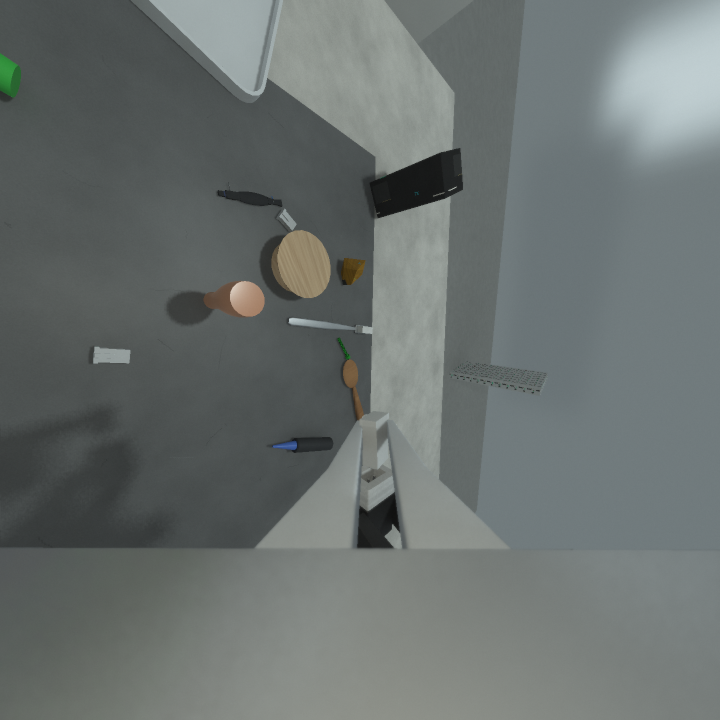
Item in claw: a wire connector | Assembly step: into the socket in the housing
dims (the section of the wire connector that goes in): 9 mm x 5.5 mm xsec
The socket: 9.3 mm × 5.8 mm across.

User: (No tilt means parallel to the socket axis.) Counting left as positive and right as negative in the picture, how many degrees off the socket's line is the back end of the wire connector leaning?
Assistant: 4°
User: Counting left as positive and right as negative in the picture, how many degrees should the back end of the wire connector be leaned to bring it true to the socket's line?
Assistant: -4°
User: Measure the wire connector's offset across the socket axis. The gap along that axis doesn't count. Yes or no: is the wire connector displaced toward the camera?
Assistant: Yes
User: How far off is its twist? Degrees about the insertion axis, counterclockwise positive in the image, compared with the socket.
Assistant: +17
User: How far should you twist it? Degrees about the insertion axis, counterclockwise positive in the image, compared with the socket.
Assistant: -17
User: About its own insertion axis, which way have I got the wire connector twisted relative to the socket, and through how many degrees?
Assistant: Counterclockwise, through 17 degrees.
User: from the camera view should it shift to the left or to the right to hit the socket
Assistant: to the left
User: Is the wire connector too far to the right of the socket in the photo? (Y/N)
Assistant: Y
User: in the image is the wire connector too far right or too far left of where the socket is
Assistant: too far right
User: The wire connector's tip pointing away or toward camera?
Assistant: toward
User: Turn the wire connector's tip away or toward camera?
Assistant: away
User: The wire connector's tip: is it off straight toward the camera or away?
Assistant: Toward, by 4°.
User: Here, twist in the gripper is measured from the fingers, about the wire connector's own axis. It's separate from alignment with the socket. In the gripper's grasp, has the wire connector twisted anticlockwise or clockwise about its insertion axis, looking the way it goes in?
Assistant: Clockwise
